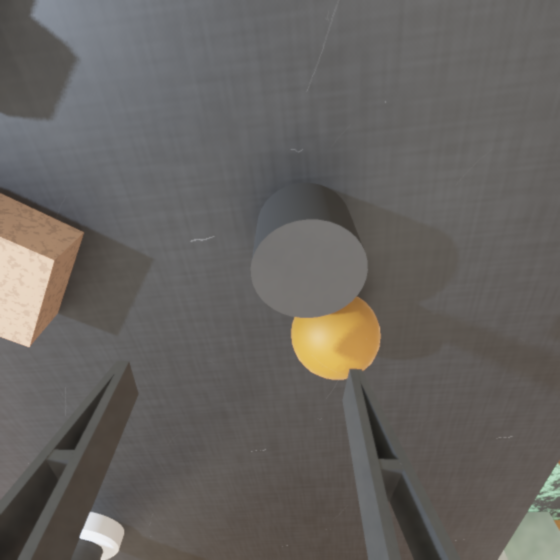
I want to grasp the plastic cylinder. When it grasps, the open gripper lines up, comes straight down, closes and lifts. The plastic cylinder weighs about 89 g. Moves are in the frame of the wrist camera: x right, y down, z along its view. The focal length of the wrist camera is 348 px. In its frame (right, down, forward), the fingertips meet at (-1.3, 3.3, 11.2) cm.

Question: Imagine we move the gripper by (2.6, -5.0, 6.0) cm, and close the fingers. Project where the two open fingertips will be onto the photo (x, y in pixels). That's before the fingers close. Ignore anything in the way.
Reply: (237, 242) and (375, 247)

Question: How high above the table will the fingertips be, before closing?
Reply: 2.5 cm

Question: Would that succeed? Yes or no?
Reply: Yes

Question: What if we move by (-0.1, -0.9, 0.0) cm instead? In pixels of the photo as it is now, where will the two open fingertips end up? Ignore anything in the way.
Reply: (129, 350) and (341, 357)

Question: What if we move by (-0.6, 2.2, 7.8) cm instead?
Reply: (183, 379) and (307, 383)

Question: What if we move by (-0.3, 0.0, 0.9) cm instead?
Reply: (138, 371) and (333, 378)

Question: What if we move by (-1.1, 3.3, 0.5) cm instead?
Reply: (106, 473) and (309, 479)
